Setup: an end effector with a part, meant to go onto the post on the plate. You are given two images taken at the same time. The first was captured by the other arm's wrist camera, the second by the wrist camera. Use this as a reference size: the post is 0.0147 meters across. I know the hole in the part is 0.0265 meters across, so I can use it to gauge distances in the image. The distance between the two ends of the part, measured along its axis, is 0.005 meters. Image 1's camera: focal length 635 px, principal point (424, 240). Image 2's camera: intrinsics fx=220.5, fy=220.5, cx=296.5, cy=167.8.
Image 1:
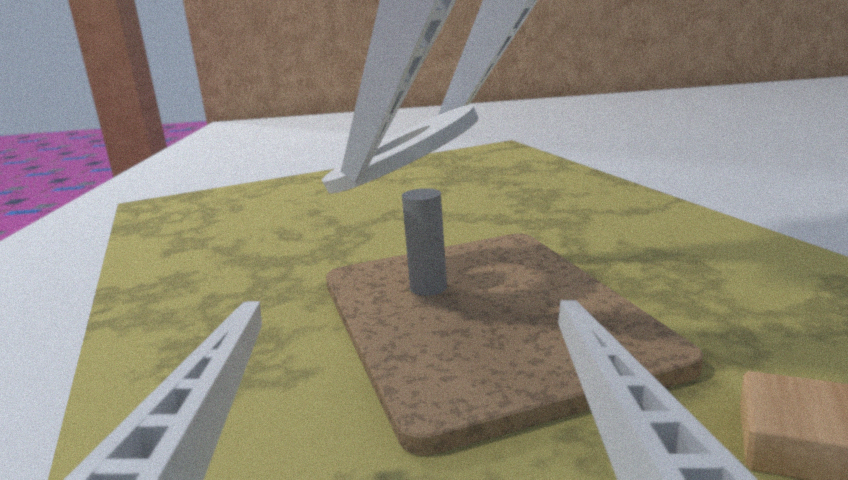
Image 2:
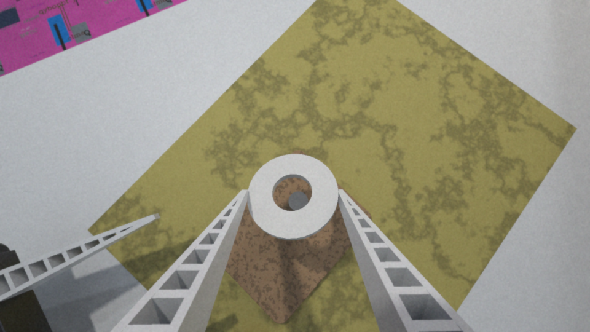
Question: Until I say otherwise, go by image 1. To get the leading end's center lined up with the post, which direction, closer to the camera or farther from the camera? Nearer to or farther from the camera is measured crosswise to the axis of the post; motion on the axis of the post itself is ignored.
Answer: Farther
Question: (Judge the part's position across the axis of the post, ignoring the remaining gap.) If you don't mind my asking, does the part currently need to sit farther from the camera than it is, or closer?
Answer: farther
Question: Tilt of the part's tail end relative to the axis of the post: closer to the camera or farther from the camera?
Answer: Farther
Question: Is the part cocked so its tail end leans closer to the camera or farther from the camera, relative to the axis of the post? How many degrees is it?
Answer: 5 degrees farther
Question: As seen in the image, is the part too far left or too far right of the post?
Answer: Too far left
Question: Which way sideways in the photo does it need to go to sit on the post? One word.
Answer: right
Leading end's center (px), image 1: (402, 154)
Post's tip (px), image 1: (421, 194)
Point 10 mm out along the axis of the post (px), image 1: (419, 167)
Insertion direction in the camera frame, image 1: [0.07, 0.93, 0.35]
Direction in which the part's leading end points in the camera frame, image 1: [0.43, 0.87, 0.25]
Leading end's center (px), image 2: (292, 194)
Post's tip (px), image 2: (298, 201)
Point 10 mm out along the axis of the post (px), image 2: (298, 200)
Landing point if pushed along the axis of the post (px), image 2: (292, 195)
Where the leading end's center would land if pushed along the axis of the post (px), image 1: (406, 196)
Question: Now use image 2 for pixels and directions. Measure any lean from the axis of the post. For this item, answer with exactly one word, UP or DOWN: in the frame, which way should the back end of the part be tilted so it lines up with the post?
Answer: DOWN
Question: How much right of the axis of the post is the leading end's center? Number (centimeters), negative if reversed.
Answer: -0.41
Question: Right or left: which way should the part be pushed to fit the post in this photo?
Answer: It should be pushed to the right.
